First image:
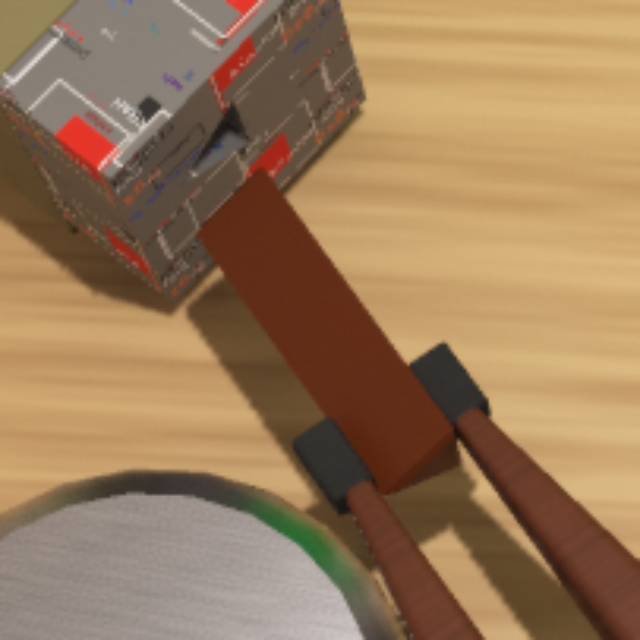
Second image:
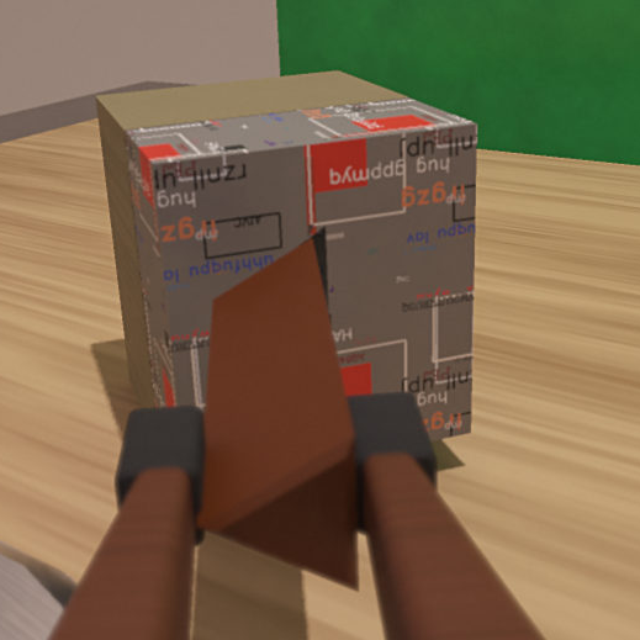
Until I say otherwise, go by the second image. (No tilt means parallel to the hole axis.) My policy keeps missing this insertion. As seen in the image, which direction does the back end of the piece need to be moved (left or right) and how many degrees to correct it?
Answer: Right, 15.2 degrees
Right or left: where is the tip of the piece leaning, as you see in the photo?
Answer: right
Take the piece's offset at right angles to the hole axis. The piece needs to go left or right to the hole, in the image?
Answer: Right
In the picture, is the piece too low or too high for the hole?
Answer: It's too high in the picture.
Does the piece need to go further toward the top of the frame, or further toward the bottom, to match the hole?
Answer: Further toward the bottom
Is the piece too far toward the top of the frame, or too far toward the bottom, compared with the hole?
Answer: Too far toward the top
